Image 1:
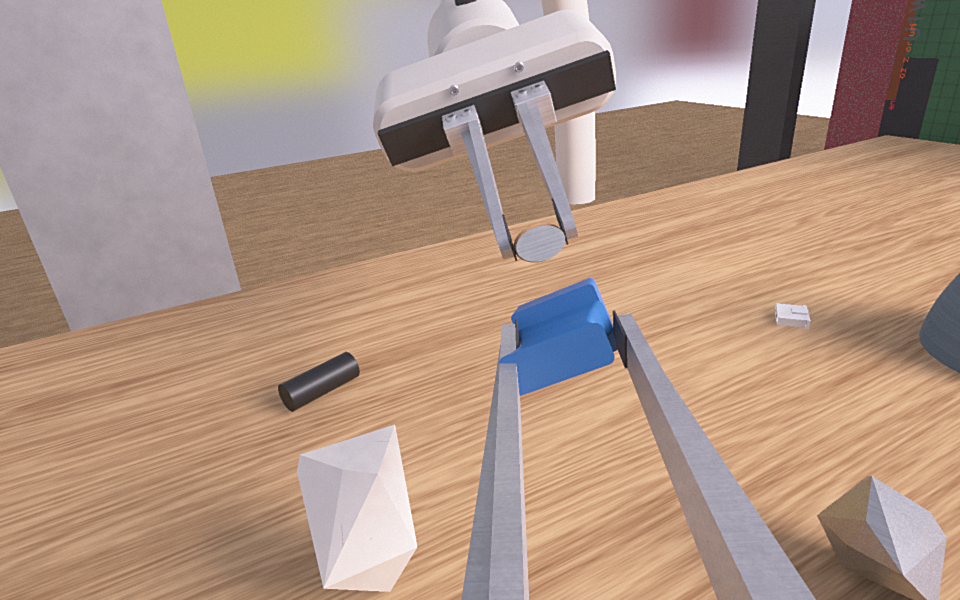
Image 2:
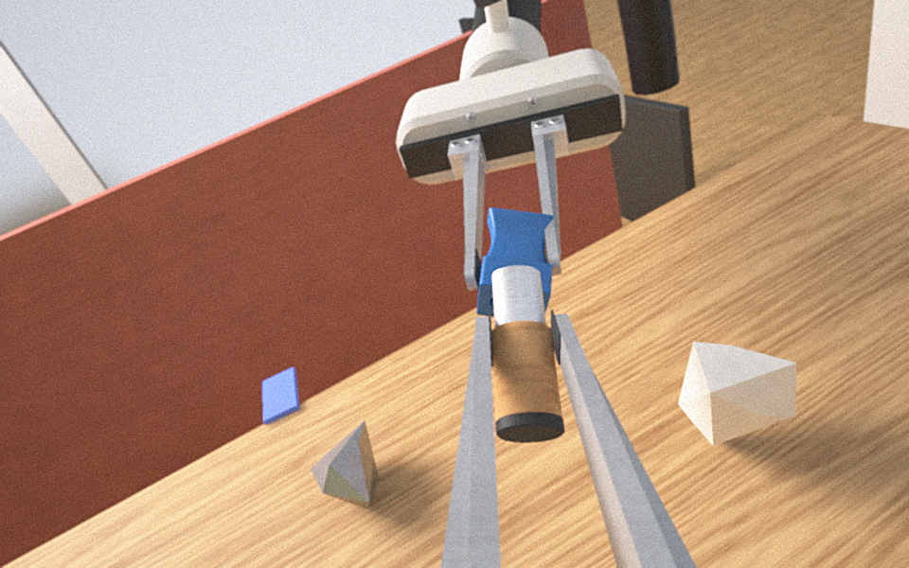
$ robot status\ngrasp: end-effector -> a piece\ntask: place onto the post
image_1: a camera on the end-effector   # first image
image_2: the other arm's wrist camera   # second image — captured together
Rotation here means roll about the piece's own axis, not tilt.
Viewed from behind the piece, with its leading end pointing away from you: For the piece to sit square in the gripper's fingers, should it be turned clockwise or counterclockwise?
clockwise
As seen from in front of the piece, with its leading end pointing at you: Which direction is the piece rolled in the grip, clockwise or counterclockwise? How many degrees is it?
18° clockwise
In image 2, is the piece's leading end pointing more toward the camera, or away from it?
toward
